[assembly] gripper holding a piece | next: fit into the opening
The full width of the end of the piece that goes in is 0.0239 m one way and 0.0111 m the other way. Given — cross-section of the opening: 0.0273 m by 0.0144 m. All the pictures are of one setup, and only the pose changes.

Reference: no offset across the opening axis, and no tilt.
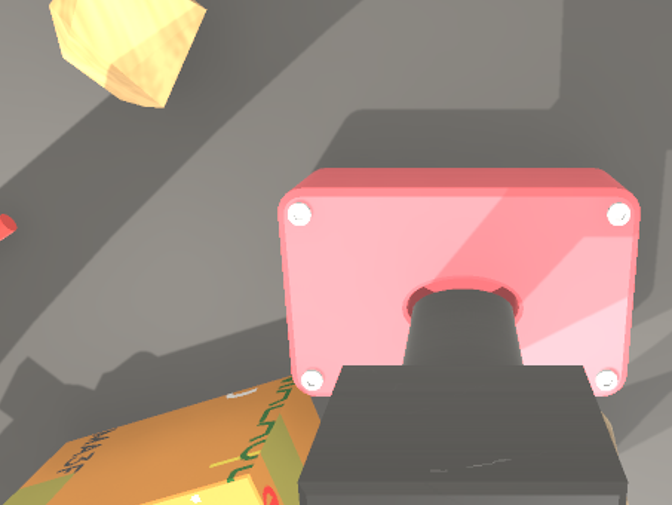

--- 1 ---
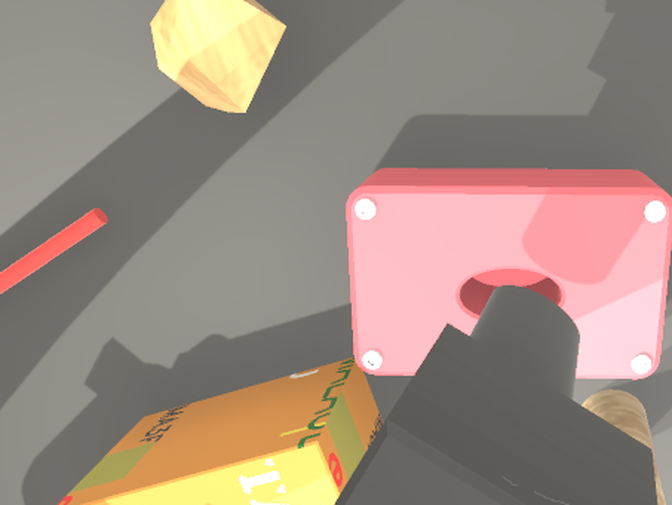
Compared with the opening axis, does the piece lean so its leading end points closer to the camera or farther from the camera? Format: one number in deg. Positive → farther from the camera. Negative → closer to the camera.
1

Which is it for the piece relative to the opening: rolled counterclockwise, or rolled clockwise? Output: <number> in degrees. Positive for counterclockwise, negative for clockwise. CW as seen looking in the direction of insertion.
-30

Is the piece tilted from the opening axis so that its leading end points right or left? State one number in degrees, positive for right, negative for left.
7

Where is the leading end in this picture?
[535, 317]

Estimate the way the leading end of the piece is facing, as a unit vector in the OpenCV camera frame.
[0.17, -0.36, 0.92]

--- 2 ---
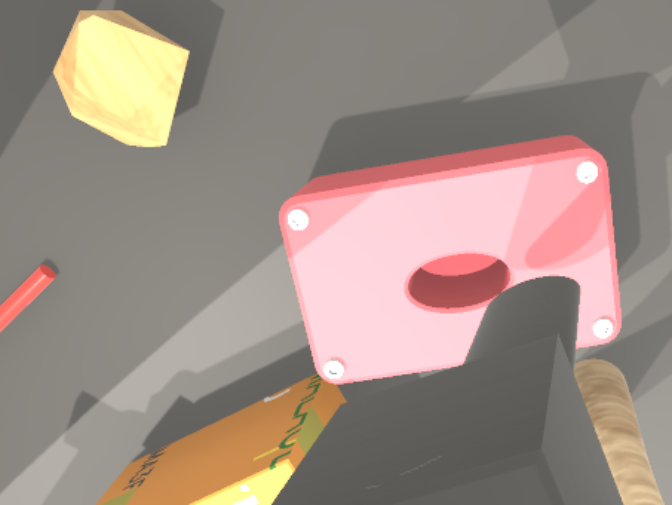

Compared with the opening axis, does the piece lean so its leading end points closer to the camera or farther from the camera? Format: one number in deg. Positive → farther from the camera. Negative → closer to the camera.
0

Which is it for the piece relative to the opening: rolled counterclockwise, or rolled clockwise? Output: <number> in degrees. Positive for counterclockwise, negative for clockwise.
13

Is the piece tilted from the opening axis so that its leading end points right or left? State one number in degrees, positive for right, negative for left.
9

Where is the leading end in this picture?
[531, 302]

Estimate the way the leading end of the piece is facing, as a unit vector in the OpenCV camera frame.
[0.16, -0.40, 0.90]

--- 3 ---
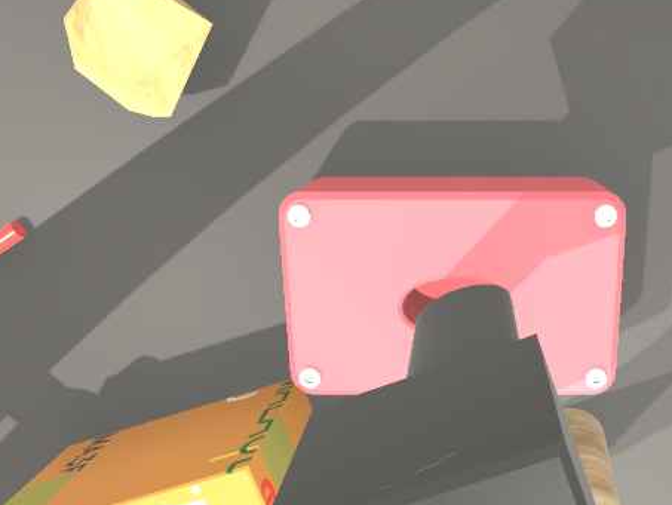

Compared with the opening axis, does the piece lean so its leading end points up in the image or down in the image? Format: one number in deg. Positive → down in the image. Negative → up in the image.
-2

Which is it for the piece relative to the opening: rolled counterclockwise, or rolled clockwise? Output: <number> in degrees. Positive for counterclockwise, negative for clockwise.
20

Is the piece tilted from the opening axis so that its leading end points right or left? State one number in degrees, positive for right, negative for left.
0

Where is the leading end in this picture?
[463, 311]

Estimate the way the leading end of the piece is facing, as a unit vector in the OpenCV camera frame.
[0.00, -0.38, 0.93]
